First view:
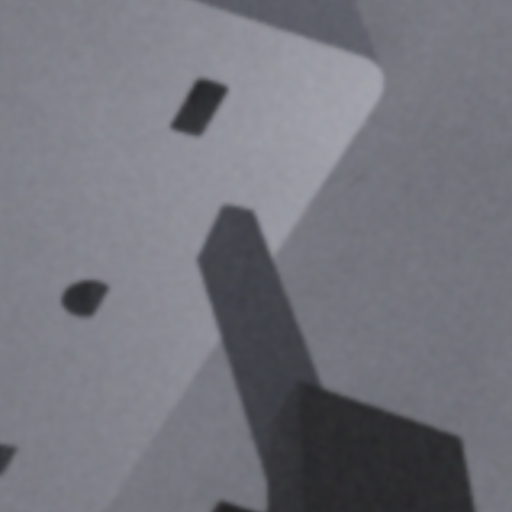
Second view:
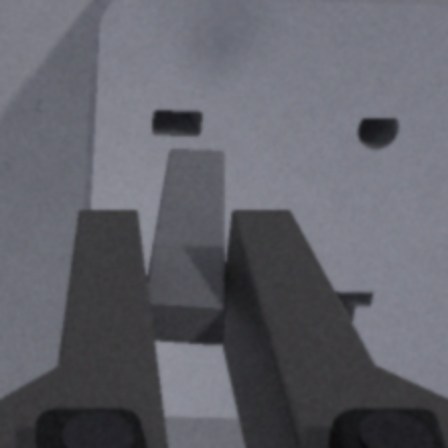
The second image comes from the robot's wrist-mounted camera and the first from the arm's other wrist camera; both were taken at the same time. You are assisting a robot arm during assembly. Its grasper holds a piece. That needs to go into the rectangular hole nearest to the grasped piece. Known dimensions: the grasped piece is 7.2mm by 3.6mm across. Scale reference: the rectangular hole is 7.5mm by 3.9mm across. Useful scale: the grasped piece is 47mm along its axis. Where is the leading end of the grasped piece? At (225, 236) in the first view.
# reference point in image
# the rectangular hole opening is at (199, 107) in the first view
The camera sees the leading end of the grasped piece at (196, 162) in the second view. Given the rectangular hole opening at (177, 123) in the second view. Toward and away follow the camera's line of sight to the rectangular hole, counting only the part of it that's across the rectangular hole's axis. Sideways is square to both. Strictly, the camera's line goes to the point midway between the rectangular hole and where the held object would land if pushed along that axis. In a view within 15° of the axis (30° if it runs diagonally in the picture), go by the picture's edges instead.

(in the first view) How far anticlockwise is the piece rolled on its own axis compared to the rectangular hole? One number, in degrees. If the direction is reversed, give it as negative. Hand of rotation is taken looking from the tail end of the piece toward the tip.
2
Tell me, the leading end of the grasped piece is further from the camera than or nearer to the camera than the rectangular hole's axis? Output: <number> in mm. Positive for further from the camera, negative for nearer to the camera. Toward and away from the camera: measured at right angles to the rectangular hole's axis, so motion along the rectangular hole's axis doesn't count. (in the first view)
0
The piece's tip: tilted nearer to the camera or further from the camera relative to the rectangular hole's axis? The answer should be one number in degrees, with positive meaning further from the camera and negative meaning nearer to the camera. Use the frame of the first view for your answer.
8
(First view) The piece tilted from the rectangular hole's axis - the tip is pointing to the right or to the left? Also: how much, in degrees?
4 degrees left
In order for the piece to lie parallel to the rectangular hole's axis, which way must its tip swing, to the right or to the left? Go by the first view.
right
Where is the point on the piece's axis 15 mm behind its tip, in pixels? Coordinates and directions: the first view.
(258, 330)
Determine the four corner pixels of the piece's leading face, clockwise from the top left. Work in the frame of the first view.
(223, 202), (256, 211), (228, 270), (195, 262)
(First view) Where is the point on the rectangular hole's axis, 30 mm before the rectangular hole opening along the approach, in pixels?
(241, 308)
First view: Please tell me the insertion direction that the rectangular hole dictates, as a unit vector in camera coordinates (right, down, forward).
[-0.19, -0.65, 0.74]
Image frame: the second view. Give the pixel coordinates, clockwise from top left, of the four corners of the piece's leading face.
(168, 148), (224, 150), (222, 177), (167, 174)
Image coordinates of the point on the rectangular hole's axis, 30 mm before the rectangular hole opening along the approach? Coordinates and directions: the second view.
(207, 184)
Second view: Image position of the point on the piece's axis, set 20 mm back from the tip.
(191, 215)
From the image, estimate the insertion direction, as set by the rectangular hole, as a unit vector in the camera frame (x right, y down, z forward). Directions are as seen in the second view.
[-0.01, -0.41, 0.91]
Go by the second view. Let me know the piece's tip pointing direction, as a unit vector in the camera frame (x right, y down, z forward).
[0.16, -0.41, 0.90]
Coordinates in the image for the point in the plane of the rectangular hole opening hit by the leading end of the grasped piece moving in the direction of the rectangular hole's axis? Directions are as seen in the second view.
(177, 124)
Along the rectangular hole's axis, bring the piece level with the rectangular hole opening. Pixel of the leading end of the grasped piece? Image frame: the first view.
(198, 107)
